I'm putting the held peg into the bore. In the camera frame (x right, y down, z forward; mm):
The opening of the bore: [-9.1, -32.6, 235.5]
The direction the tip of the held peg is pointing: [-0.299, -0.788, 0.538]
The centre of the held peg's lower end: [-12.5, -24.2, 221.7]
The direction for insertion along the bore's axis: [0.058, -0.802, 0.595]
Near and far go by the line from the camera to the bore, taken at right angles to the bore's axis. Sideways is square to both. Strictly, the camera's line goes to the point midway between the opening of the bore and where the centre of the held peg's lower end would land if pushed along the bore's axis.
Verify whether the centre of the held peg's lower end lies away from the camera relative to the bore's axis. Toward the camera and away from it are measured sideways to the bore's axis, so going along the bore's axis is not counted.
No
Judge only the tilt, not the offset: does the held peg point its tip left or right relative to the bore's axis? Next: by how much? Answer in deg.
21° left
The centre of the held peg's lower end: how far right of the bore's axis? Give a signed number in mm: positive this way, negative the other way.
-3.3
